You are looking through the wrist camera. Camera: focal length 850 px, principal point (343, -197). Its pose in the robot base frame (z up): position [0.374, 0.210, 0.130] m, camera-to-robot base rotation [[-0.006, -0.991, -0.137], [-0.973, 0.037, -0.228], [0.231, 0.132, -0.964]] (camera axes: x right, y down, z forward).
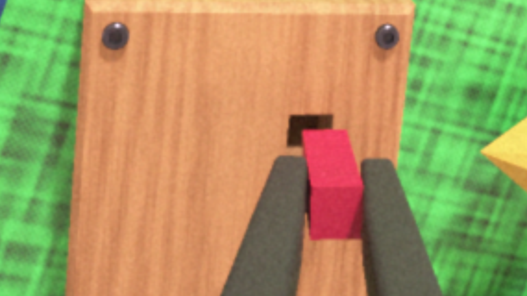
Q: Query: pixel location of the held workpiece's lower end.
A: (324, 152)
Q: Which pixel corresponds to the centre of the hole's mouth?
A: (309, 136)
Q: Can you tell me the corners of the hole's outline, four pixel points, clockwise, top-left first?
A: (289, 115), (333, 114), (329, 156), (285, 158)
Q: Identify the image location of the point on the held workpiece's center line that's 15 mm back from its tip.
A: (331, 187)
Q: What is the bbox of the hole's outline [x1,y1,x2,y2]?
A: [285, 114, 333, 158]
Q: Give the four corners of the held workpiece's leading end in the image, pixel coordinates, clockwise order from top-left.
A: (302, 130), (346, 129), (345, 174), (301, 174)
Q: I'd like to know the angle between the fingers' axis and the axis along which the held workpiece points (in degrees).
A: 6
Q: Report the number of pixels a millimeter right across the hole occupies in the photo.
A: 5.5
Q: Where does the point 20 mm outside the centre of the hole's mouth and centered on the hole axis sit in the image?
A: (333, 199)
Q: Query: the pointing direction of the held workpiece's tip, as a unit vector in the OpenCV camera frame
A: [-0.10, 0.03, 0.99]
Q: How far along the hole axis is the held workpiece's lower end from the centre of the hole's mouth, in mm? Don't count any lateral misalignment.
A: 3.3 mm
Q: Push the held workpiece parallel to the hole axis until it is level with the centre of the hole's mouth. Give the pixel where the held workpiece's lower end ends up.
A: (320, 142)
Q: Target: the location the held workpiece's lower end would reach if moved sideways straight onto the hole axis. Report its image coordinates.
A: (312, 145)
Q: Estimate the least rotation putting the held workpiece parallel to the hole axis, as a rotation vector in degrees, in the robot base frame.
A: [7, -9, 0]
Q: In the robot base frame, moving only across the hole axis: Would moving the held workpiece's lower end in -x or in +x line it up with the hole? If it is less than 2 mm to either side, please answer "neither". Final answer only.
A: neither
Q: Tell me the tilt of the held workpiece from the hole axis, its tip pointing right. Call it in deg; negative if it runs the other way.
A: 4
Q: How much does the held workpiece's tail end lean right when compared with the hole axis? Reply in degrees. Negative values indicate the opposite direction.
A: -4
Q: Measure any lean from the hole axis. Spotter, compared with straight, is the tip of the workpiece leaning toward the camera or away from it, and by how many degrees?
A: Away from the camera, 11°
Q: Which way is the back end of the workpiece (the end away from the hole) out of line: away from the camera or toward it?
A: Toward it
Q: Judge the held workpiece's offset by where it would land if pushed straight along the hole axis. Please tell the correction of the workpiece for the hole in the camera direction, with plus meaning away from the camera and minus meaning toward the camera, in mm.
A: -2.1 mm
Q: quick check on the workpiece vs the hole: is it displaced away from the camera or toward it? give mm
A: away from the camera, 2.1 mm
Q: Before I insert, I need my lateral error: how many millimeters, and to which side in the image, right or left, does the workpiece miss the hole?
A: 1.4 mm, right
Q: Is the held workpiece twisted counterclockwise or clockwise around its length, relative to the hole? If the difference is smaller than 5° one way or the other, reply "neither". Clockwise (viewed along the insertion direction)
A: neither
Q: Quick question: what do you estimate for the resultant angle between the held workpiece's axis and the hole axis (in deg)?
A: 12
